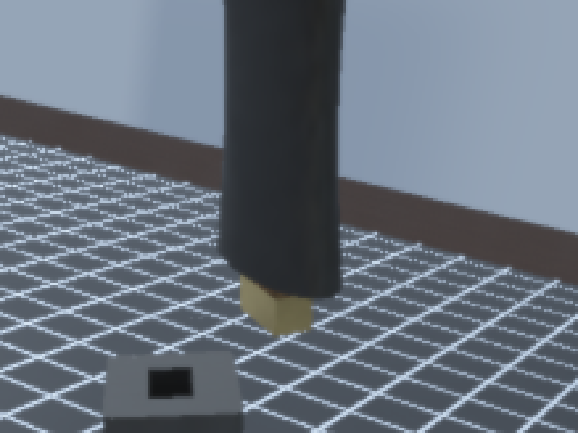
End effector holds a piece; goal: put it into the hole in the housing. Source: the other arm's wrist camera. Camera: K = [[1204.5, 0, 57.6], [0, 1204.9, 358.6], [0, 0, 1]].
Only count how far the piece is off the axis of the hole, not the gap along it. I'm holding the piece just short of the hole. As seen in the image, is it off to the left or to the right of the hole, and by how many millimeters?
To the right, 8.9 mm
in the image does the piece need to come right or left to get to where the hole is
left
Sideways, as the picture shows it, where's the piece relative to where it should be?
Too far right
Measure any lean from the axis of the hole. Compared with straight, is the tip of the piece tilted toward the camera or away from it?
The tip is tilted 5° away from the camera.
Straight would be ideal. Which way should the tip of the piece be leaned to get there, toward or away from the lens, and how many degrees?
Toward the lens, 5°
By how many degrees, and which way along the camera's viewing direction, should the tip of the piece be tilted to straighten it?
5° toward the camera
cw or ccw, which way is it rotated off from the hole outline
ccw
